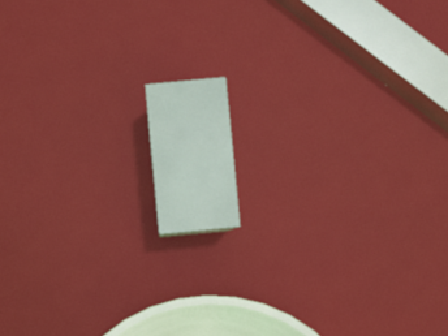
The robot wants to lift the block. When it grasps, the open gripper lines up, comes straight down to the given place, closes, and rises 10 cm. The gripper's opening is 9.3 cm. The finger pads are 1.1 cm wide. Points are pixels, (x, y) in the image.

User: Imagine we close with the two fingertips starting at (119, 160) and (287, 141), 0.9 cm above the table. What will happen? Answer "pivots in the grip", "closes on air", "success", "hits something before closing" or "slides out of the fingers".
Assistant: success
